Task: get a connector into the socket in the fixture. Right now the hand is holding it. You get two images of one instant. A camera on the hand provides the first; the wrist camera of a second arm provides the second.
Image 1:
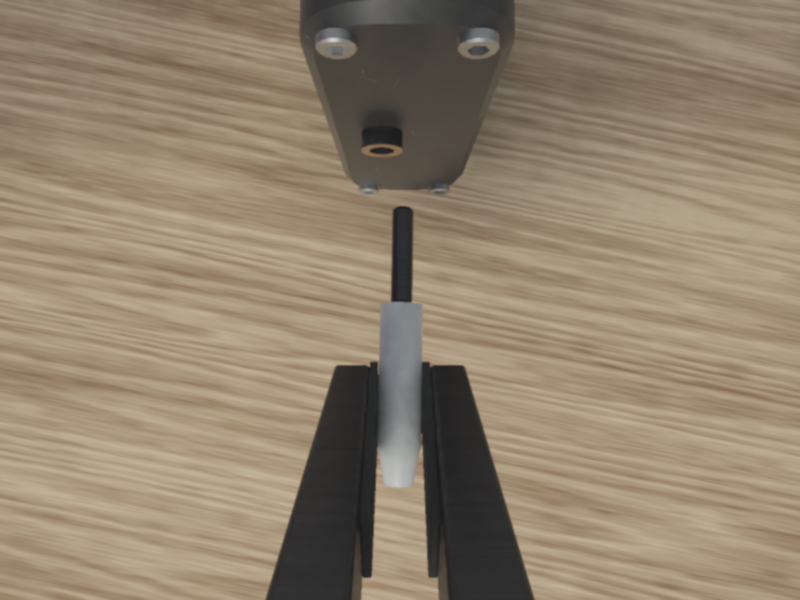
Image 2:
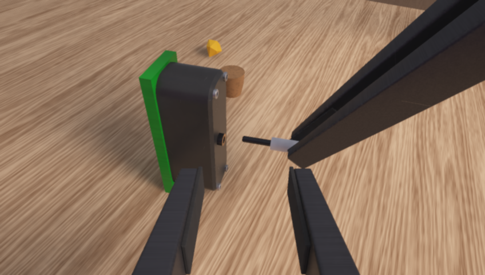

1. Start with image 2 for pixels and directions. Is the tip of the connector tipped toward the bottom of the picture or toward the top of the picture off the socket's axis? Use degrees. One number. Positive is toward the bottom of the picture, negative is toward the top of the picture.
+2
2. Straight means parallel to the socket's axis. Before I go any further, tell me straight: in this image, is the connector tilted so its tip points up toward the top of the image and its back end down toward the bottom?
No
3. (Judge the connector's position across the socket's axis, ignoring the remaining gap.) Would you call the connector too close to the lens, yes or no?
No
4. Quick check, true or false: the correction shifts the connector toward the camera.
True
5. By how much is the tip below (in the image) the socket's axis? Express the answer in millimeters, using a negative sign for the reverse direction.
-2.8
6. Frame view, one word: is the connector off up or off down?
up
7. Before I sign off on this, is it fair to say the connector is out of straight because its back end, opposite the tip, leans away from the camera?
No
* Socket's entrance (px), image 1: (381, 150)
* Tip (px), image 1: (403, 207)
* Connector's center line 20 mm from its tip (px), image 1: (401, 315)
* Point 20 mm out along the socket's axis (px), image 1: (381, 257)
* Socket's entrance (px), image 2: (223, 139)
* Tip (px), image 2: (242, 138)
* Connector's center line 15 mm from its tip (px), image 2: (266, 142)
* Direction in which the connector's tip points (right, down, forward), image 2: [-0.97, -0.16, 0.20]
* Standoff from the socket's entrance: 10.8 mm
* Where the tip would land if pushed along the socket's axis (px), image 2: (225, 135)
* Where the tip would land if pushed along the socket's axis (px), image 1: (403, 150)
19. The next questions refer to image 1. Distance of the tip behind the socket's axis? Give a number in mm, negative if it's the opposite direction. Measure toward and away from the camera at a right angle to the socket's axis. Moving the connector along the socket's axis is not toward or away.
-0.2
